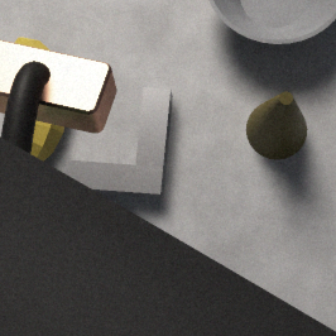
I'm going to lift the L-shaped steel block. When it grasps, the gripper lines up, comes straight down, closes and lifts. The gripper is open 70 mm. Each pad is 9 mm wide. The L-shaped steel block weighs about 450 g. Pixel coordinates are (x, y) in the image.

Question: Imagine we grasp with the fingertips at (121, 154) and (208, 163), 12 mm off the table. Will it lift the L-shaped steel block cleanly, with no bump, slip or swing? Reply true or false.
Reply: true
